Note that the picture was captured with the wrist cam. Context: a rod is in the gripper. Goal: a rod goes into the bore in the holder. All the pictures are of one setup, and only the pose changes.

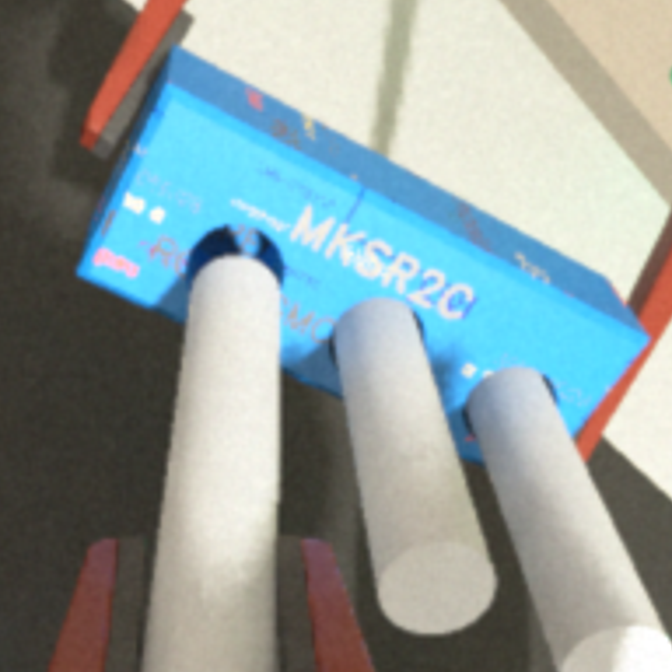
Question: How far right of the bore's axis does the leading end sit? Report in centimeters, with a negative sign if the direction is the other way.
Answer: 0.0
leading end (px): (235, 297)
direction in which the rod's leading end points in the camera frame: [0.06, -0.64, 0.76]

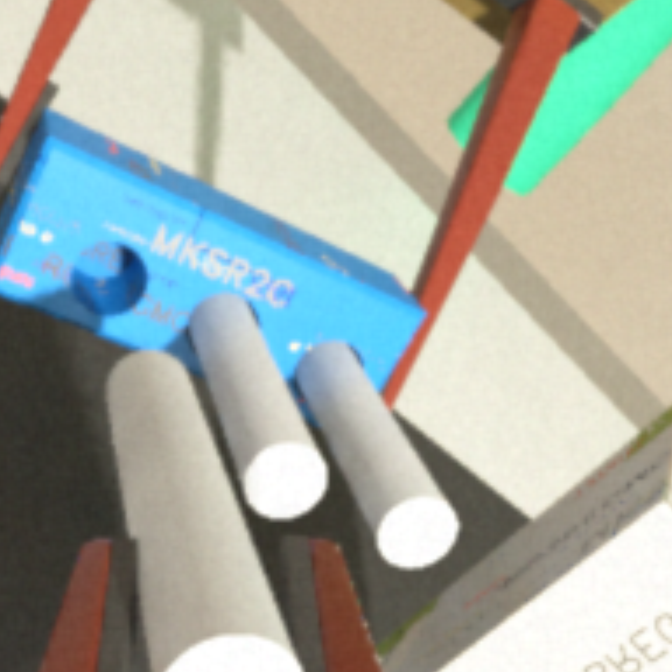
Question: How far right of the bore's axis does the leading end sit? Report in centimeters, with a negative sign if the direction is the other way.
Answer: 0.2
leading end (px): (148, 391)
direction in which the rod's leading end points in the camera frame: [-0.12, -0.43, 0.90]

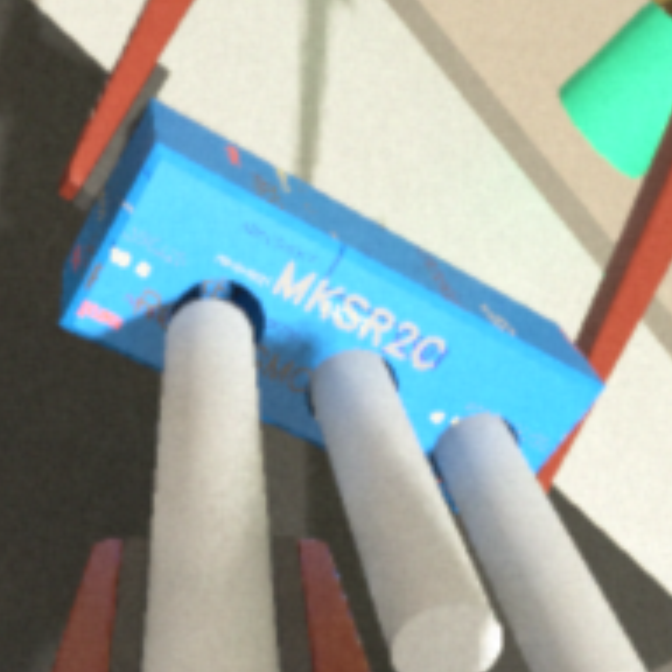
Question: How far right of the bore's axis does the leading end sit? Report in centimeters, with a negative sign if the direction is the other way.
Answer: -0.1
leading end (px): (209, 340)
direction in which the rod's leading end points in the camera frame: [0.01, -0.55, 0.84]

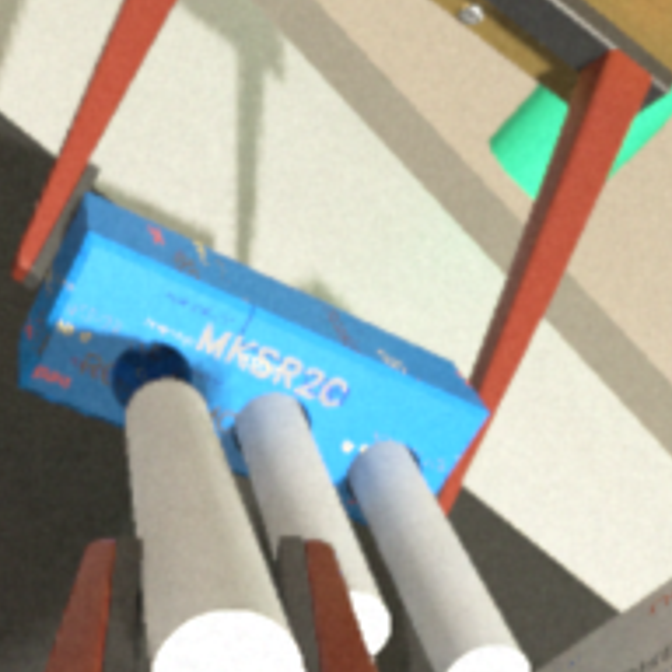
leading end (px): (167, 421)
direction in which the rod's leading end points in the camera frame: [-0.08, -0.36, 0.93]

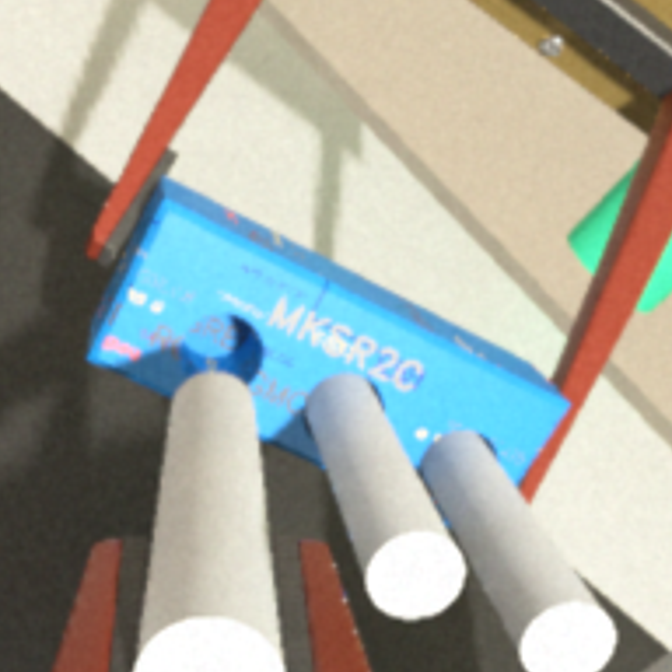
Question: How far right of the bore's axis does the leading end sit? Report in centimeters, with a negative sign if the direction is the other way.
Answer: -0.3
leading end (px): (213, 412)
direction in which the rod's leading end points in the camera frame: [0.02, -0.38, 0.93]

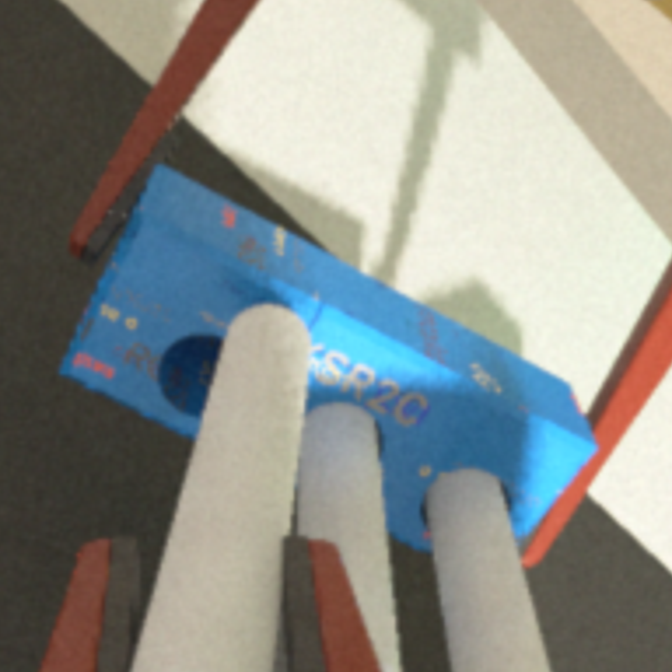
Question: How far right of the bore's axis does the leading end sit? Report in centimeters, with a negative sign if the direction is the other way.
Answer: 0.9
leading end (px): (268, 345)
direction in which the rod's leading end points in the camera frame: [0.13, -0.53, 0.83]

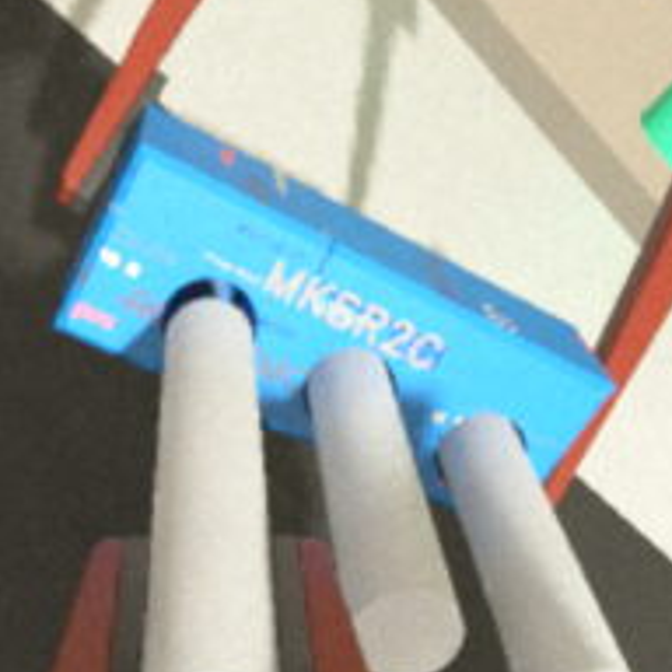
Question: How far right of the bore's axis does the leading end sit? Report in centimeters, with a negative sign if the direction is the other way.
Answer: 0.0
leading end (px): (209, 340)
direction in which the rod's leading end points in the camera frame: [0.01, -0.55, 0.84]

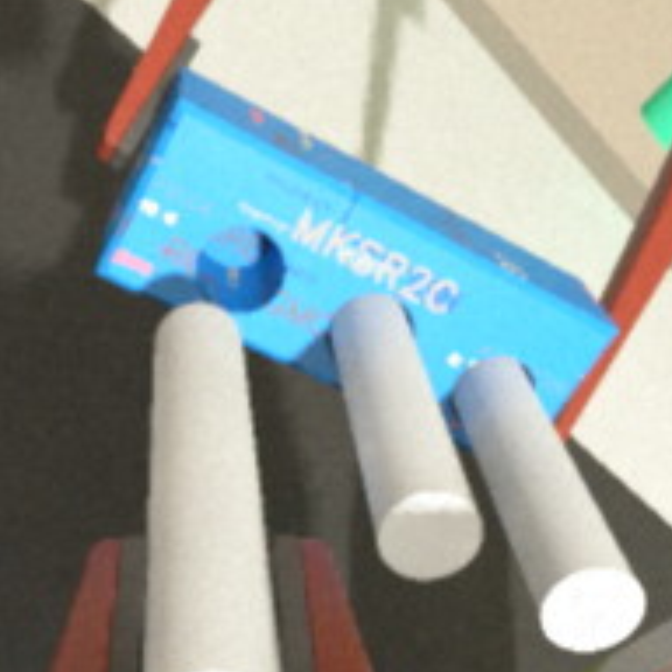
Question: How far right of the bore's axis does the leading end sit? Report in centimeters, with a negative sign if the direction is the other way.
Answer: -0.6
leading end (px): (198, 344)
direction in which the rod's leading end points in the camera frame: [-0.01, -0.54, 0.84]
